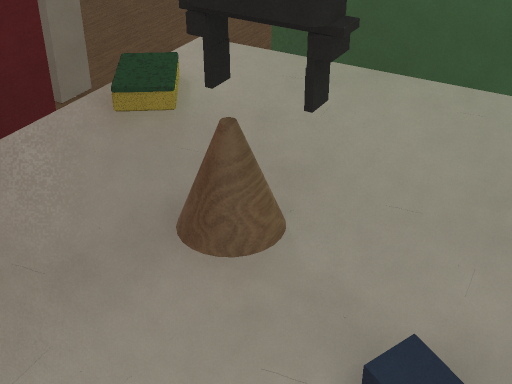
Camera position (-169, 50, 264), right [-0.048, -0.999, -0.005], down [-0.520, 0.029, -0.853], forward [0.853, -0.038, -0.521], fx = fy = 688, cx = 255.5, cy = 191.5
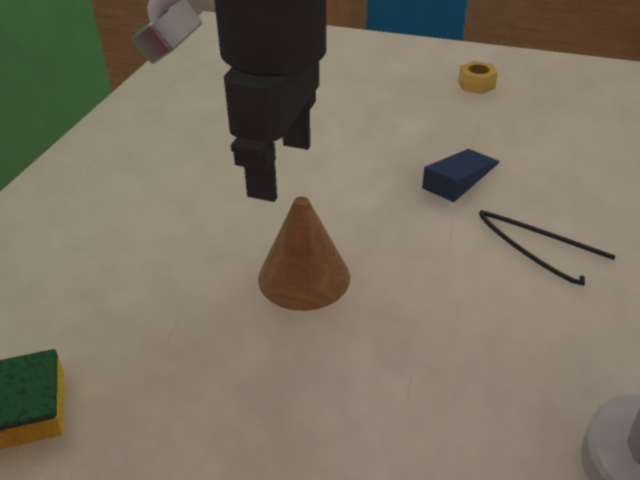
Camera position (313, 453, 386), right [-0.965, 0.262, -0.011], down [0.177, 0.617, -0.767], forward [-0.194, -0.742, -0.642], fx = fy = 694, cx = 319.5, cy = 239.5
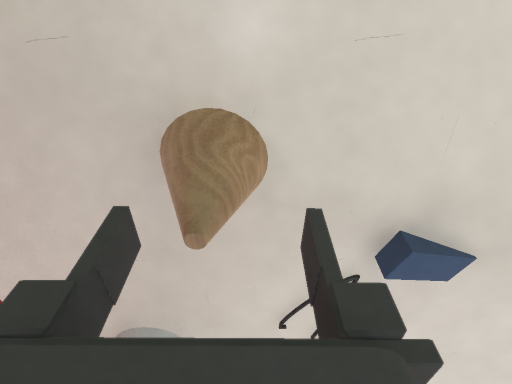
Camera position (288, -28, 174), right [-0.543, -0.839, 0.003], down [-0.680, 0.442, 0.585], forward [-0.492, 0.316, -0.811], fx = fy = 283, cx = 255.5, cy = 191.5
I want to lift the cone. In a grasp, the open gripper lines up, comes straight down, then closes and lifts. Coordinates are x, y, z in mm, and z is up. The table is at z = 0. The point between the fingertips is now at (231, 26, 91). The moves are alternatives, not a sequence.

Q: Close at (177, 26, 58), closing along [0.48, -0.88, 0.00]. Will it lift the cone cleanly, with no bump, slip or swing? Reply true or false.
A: false

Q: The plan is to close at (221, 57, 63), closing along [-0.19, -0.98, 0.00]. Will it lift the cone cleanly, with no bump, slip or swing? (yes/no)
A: yes

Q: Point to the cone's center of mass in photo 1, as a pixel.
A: (230, 196)

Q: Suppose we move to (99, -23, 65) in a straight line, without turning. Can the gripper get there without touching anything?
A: Yes.

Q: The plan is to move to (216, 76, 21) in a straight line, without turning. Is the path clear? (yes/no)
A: no

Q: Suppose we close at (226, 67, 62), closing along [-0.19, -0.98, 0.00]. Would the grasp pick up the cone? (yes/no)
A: yes

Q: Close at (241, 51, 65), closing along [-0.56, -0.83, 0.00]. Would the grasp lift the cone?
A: No

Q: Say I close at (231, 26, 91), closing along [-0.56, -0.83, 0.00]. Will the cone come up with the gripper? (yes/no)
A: no

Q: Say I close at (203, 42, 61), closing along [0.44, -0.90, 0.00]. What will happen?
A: It slips out as the fingers close.

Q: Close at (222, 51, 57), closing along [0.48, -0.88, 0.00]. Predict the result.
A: It's held firmly, and lifts cleanly.

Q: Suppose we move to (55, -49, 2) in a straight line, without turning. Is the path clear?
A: No.

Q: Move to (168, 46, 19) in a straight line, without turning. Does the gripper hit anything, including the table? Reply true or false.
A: true
